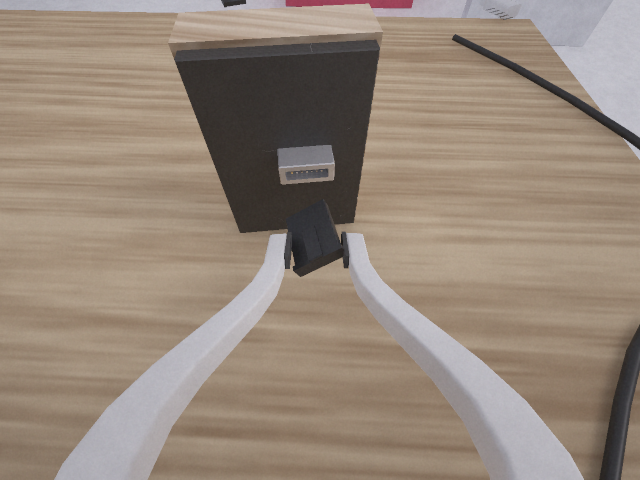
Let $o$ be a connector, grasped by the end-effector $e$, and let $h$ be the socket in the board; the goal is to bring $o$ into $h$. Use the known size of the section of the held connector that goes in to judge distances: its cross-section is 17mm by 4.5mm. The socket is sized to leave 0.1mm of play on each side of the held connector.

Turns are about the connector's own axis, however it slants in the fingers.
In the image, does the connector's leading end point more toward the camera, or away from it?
Away

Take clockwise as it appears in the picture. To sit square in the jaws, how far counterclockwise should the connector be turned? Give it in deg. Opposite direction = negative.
-27
